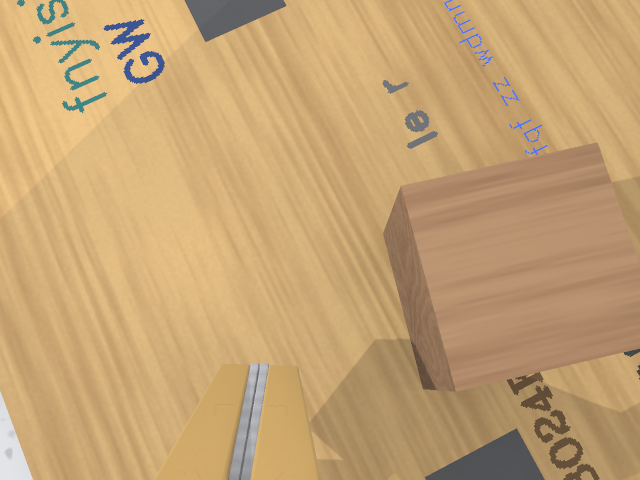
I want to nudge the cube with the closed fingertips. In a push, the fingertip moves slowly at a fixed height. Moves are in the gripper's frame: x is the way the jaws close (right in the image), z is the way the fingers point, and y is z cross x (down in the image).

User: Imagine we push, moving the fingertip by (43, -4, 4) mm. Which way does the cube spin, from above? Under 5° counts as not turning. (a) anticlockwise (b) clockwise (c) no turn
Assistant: a
